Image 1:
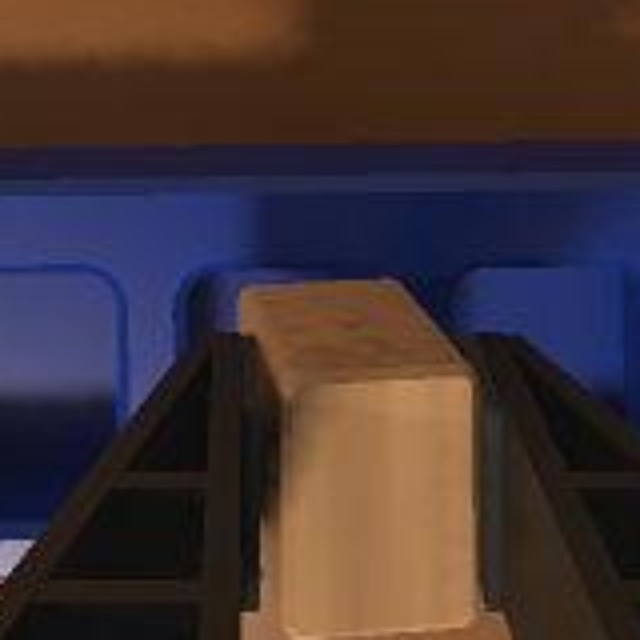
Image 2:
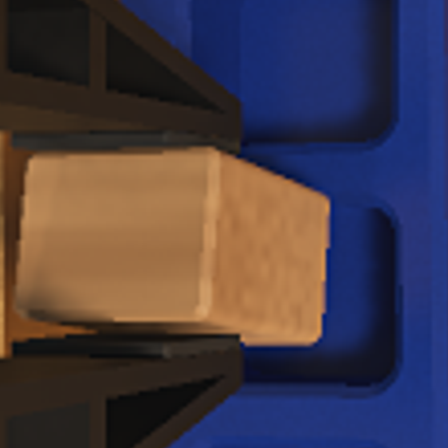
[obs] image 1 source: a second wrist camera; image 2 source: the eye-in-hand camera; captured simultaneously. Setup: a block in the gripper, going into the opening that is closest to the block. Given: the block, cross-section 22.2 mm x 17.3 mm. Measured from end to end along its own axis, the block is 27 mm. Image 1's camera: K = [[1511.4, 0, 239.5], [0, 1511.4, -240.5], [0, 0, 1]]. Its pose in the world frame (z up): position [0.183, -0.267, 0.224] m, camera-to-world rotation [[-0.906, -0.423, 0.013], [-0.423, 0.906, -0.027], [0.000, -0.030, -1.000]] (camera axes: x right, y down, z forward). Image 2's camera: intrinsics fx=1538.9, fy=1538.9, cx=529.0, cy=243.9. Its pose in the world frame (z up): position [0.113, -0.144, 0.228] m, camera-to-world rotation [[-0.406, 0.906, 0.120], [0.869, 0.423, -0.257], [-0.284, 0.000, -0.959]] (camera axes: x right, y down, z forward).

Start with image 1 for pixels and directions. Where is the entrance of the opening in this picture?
[286, 399]

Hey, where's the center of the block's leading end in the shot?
[320, 389]

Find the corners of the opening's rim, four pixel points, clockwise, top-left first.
[184, 275], [385, 273], [389, 523], [187, 526]

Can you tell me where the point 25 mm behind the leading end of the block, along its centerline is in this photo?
[378, 495]

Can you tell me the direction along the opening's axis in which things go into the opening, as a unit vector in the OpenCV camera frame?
[0.00, 0.03, 1.00]

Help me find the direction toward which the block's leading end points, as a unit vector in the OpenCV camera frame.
[-0.15, 0.05, 0.99]

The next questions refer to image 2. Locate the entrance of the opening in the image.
[287, 295]

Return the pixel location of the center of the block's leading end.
[240, 268]

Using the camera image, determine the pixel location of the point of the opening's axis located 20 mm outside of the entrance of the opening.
[205, 301]

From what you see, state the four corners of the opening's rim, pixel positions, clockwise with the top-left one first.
[187, 207], [390, 203], [392, 387], [189, 384]

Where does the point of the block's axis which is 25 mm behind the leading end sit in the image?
[121, 235]

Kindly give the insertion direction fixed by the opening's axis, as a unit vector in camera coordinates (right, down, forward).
[0.28, 0.00, 0.96]

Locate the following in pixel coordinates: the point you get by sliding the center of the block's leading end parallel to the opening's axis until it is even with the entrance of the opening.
[262, 267]

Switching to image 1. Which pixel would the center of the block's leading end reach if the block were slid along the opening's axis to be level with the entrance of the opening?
[317, 368]

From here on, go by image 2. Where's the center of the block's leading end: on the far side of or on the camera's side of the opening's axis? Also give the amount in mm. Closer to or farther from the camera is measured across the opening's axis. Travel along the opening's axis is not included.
Far side, 3 mm

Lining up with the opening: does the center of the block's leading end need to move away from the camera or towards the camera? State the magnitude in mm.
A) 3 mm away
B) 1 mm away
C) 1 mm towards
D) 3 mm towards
D

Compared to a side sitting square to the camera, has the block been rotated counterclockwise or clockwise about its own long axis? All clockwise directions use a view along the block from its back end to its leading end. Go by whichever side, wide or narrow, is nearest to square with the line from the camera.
Counterclockwise

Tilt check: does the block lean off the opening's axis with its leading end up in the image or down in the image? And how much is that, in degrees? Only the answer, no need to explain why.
Down, 9 degrees

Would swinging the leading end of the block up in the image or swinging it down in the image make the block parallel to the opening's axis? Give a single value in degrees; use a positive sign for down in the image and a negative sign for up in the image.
-9

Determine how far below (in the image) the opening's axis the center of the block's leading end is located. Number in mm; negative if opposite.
-3

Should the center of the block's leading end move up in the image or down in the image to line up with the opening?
Down
